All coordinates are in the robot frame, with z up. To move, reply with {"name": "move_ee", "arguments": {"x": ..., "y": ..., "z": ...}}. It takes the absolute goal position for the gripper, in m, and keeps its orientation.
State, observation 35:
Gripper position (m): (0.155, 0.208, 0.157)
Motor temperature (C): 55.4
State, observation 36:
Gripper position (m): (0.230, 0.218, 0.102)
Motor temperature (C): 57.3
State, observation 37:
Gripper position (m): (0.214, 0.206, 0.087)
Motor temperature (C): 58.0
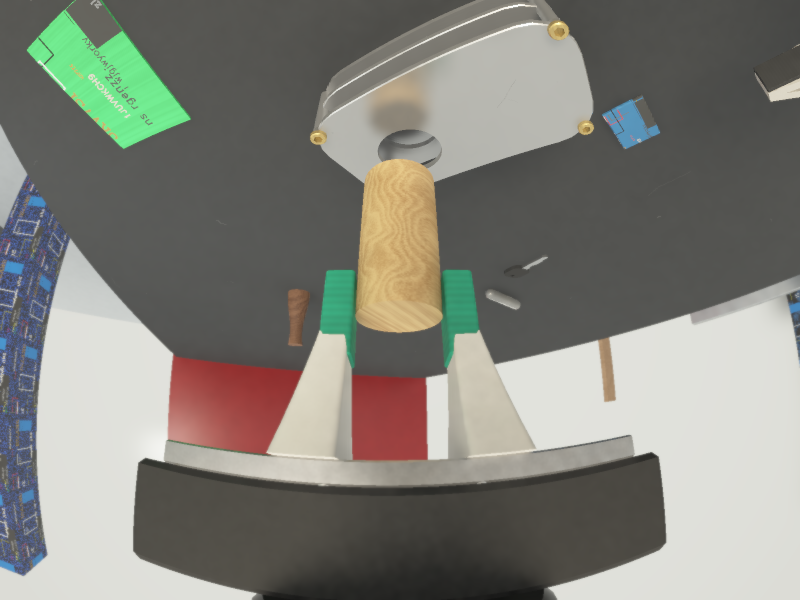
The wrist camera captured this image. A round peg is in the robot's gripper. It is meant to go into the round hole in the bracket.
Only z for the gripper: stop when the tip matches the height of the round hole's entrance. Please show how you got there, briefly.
Now at (0.214, 0.206, 0.087)
Move by (0.000, 0.000, -0.018)
x: 0.214 + 0.000 = 0.214
y: 0.206 + 0.000 = 0.206
z: 0.087 - 0.018 = 0.069
So: {"name": "move_ee", "arguments": {"x": 0.214, "y": 0.206, "z": 0.069}}
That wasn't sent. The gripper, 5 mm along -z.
{"name": "move_ee", "arguments": {"x": 0.214, "y": 0.206, "z": 0.082}}
